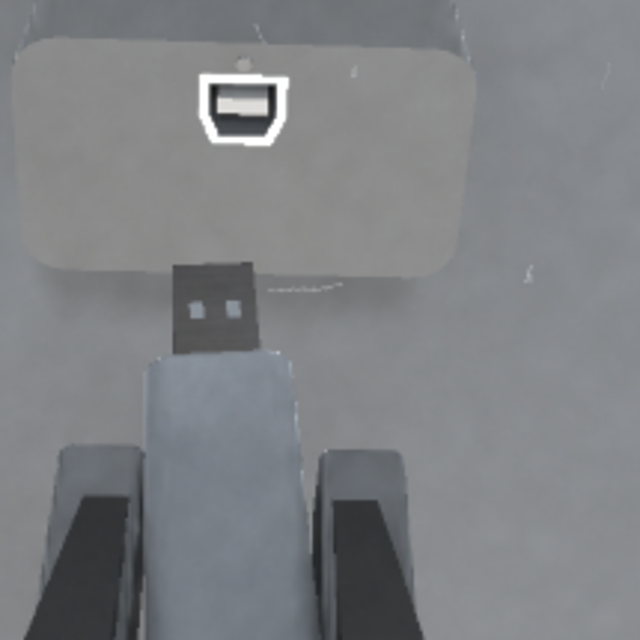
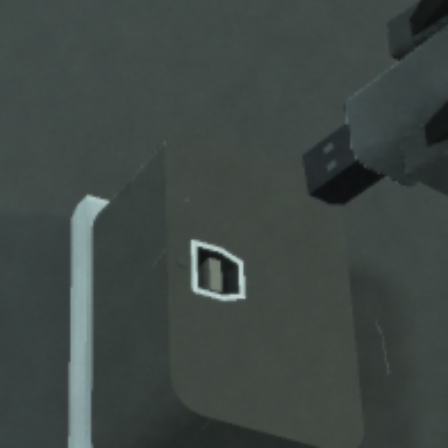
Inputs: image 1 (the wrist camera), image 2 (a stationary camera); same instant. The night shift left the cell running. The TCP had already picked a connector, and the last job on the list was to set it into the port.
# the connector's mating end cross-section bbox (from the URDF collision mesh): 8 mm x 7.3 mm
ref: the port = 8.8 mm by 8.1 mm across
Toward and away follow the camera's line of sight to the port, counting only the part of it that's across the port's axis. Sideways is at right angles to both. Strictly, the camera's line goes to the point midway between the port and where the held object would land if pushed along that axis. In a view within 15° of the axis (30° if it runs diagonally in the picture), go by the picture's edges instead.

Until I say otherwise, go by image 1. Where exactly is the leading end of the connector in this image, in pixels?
(211, 285)
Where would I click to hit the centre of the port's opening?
(242, 110)
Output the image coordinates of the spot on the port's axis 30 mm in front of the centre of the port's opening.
(237, 265)
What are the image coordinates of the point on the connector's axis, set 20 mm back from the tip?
(221, 469)
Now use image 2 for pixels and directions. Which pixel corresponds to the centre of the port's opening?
(217, 272)
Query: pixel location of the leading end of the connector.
(322, 183)
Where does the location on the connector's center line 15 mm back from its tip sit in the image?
(392, 134)
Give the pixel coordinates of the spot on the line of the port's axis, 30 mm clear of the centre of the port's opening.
(312, 187)
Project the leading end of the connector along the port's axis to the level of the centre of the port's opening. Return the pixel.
(211, 283)
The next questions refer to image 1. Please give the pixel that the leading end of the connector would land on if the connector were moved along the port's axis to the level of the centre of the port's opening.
(223, 100)
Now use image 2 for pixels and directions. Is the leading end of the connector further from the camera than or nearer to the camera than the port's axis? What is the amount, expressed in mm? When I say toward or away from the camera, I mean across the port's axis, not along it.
2.7 mm nearer
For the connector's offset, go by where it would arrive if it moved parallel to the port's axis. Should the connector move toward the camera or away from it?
away
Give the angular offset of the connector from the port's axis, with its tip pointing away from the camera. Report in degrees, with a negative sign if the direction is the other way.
-11
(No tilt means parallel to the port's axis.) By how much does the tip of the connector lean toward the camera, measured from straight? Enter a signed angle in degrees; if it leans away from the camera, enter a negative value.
11°
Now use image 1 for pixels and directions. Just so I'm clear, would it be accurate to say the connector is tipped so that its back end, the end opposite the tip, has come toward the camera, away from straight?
No
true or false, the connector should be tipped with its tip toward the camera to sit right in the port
false
